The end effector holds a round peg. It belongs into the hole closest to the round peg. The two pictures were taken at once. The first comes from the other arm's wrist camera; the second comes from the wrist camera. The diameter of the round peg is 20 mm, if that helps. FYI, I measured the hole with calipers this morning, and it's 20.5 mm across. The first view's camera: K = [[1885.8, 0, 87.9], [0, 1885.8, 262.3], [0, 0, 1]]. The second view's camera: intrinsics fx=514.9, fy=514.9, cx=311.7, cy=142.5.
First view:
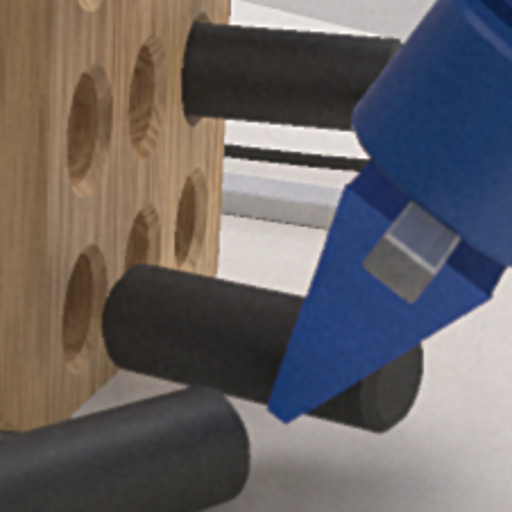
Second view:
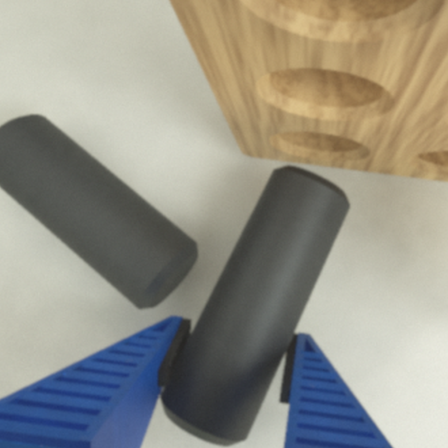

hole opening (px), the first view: [85, 309]
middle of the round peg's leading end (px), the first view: [127, 314]
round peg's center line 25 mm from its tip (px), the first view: [241, 341]
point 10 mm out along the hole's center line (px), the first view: [136, 316]
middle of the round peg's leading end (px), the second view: [314, 181]
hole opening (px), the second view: [319, 147]
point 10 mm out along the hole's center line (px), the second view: [314, 188]
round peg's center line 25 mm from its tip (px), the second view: [267, 281]
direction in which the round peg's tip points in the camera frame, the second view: [0.42, -0.87, 0.27]
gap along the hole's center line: 8.3 mm
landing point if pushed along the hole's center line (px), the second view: [319, 147]
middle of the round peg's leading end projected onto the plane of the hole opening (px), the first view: [85, 309]

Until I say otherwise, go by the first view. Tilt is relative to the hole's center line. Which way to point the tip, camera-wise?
Toward the camera.

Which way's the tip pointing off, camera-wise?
Away from the camera.

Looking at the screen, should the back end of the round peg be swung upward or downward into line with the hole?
upward

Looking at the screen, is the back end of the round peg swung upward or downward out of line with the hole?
downward

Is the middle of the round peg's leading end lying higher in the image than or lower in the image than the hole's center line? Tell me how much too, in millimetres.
0.0 mm
